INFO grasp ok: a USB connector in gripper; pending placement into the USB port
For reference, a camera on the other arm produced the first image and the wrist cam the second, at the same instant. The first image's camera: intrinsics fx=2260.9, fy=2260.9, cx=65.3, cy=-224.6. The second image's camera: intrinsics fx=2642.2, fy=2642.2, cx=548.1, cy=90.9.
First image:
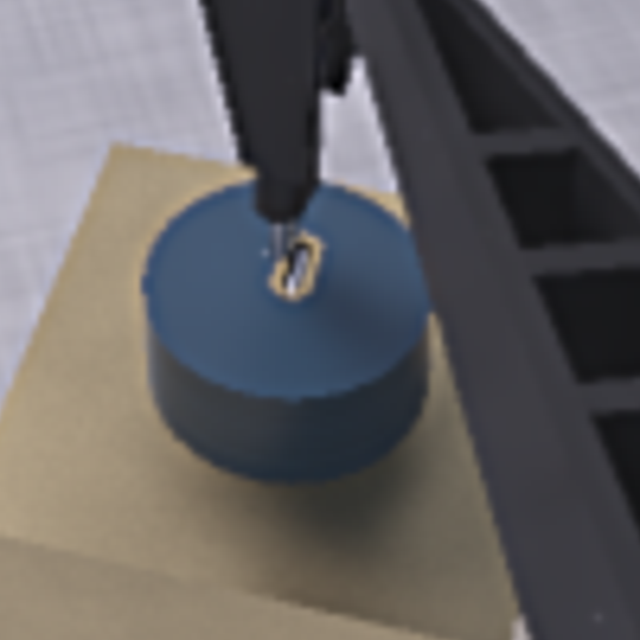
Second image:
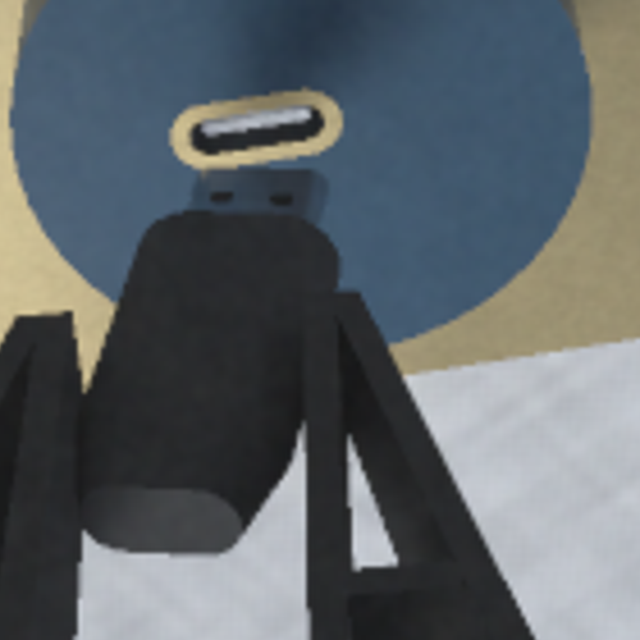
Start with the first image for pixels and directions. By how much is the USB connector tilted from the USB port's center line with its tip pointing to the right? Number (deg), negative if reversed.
-2

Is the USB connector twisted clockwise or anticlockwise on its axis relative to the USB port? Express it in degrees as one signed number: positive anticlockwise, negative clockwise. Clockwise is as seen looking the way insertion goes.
-5

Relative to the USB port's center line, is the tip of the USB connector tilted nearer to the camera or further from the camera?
nearer

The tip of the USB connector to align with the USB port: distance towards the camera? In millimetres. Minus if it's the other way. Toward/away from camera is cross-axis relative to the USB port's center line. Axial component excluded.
0.2
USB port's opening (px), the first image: (297, 265)
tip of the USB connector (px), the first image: (284, 244)
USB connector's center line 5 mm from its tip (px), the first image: (285, 211)
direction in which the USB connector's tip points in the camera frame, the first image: [0.01, 0.91, 0.41]
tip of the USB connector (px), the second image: (263, 181)
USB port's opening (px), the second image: (256, 129)
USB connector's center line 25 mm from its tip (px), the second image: (177, 462)
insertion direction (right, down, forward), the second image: [-0.10, -0.54, 0.83]
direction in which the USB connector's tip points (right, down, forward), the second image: [0.10, -0.58, 0.81]
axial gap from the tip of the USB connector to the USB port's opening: 3.5 mm
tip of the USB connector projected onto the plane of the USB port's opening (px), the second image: (263, 149)
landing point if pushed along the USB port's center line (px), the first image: (284, 264)

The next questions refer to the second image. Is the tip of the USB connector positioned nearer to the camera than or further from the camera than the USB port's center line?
further
